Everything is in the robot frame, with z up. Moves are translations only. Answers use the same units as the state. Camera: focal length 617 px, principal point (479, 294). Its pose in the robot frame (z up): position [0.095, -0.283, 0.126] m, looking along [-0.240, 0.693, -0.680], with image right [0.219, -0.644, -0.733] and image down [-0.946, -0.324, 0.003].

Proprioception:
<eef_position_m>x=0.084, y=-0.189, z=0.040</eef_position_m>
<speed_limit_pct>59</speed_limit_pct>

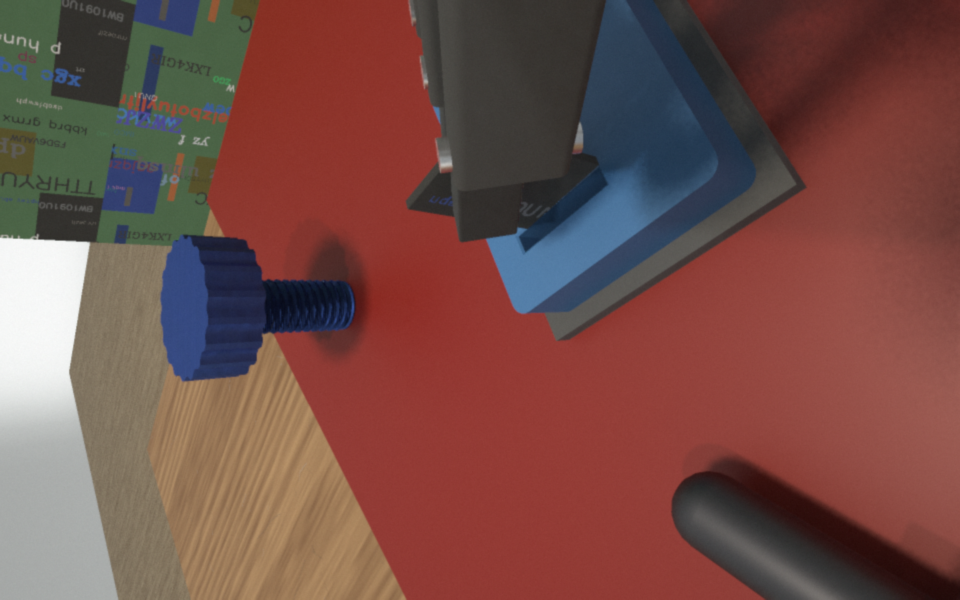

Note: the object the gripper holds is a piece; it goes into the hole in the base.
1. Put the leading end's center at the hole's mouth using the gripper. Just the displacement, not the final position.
x=-0.004, y=0.000, z=-0.001

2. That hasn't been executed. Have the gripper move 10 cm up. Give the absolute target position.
x=0.084, y=-0.189, z=0.140
